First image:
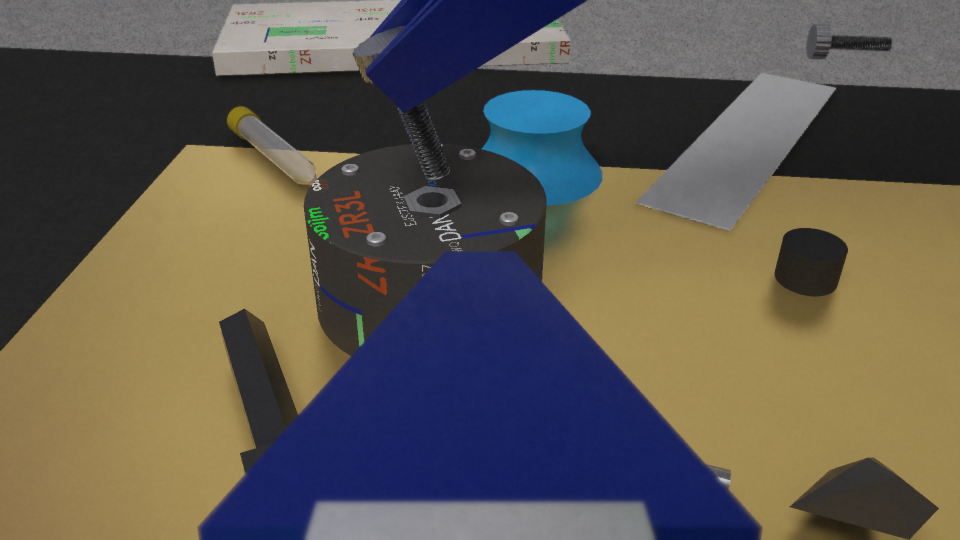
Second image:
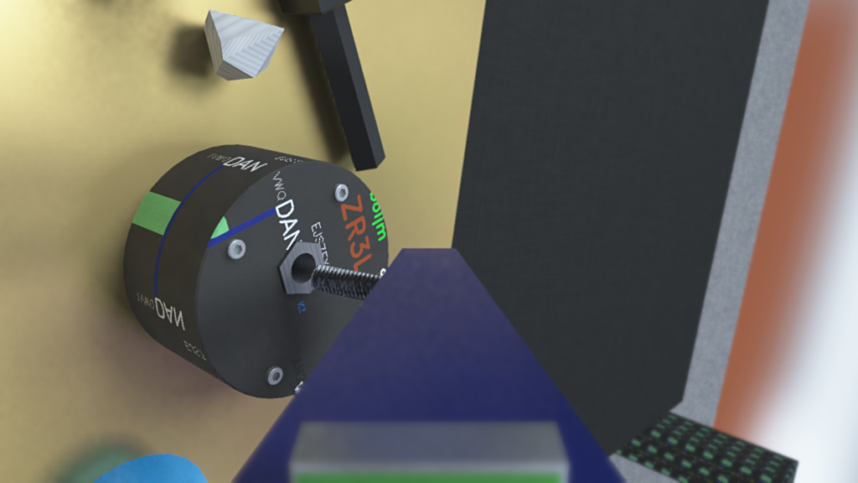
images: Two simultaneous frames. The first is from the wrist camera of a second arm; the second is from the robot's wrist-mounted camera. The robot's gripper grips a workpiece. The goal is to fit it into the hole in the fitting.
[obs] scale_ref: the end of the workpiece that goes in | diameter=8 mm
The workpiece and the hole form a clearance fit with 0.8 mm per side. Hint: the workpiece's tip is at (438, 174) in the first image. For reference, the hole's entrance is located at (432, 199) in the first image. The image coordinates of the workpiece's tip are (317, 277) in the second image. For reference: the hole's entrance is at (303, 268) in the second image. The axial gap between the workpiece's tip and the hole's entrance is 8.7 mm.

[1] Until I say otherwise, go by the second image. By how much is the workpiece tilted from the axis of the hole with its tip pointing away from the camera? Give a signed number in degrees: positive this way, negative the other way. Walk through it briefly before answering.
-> If it were straight, the workpiece would be seen about 44° from end-on
It's seen about 61° from end-on
Its tail end leans 61 - 44 = 17° away from the camera, so its tip points toward the camera
So: -17
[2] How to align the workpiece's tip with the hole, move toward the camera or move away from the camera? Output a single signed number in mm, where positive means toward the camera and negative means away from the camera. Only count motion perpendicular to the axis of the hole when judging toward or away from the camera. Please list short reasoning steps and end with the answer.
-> The second image: tip at (317, 277), hole at (303, 268)
The first image: tip at (438, 174), hole at (432, 199)
Let g be the gap along the axis, d the offset away from the second image's camera, and s the offset downward in the second image
s ≈ 1.1 mm
In the second image it looks 4.6 mm out along the axis: 0.68 g + 0.73 d = 4.6
In the first image it looks 2.0 mm across the axis (right is positive): -0.86 d + 0.51 s = 2.0
Solving: g = 8.6 mm, d = -1.7 mm
So: -1.7
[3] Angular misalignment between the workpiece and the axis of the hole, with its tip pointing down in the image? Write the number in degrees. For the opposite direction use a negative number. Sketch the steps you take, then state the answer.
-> Tip at (317, 277)
10 mm back along its center line: (347, 283)
If it were straight, that would be at (340, 286)
The difference has a component of 5.0 px up in the image
At about 3.54 px/mm, that's 5.0 / 3.54 = 1.4 mm
Its tail end leans asin(1.4 / 10) = 8° that way, so its tip points down in the image
So: 8
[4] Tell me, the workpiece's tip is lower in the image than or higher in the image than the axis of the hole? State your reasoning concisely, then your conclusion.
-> Tip at (317, 277), hole at (303, 268)
Gap along the axis ≈ 8.7 mm
Pushed straight in, it lands at (298, 270)
Its miss has a component of 3.5 px down in the image
Scale that way ≈ 3.34 px/mm
Offset = 3.5 / 3.34 = 1.0 mm
So: Lower
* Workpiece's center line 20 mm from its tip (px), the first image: (414, 114)
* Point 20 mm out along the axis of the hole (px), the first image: (430, 139)
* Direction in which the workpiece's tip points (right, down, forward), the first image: [0.31, 0.79, 0.53]
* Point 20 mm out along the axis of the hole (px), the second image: (349, 285)
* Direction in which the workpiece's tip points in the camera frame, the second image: [-0.93, -0.16, 0.34]
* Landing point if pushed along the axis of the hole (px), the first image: (438, 199)
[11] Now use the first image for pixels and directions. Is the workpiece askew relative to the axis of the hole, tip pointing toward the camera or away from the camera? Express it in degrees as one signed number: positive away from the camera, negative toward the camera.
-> -1
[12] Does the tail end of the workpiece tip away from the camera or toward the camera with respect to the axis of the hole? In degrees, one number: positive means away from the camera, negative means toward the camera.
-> 1
